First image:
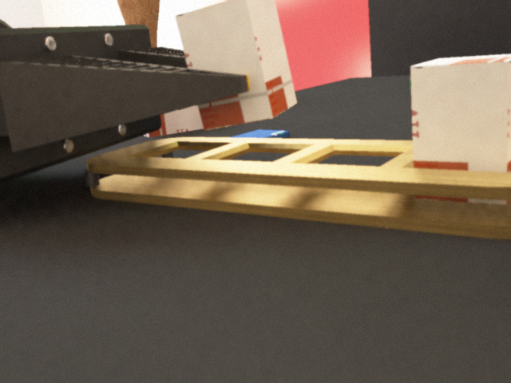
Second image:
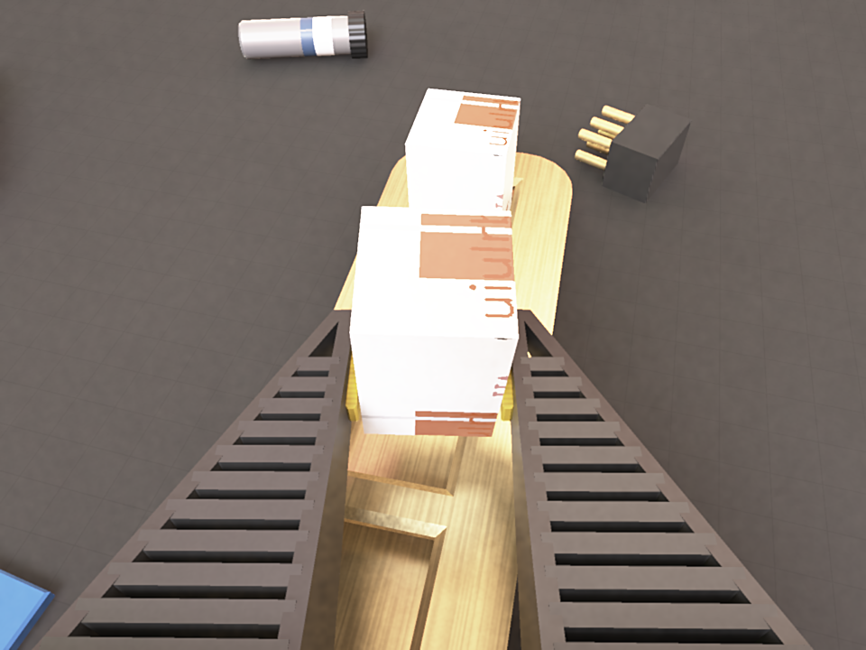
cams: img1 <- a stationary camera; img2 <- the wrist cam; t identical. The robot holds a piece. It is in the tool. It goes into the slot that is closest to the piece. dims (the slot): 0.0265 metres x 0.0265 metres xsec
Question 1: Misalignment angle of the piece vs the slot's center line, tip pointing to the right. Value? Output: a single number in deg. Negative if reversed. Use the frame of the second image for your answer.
-2
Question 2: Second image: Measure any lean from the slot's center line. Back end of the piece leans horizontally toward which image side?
Right
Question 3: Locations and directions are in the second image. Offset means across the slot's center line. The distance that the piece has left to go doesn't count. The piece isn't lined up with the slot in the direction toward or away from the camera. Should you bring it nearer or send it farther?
Nearer
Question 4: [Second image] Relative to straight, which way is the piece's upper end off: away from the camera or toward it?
Its upper end is off toward the camera.
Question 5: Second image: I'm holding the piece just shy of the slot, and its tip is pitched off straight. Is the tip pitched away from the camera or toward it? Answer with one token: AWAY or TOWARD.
AWAY
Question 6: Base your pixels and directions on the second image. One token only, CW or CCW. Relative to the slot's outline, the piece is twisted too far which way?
CCW
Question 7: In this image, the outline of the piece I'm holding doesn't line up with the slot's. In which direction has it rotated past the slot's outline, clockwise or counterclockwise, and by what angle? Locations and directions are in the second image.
Counterclockwise, 12°.
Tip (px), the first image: (251, 116)
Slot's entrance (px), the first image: (258, 151)
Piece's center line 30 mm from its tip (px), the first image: (230, 28)
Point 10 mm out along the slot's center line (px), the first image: (256, 124)
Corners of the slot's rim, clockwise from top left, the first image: (207, 158), (249, 143), (308, 145), (270, 160)
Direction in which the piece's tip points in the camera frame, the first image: [0.23, 0.94, 0.25]
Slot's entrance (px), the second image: (399, 420)
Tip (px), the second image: (429, 378)
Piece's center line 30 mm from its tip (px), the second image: (433, 295)
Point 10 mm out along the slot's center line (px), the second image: (396, 395)
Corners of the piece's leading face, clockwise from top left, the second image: (372, 325), (488, 329), (491, 437), (364, 433)
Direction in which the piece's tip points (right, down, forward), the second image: [-0.03, 0.53, 0.84]
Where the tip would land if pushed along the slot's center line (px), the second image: (430, 414)
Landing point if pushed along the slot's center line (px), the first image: (255, 155)
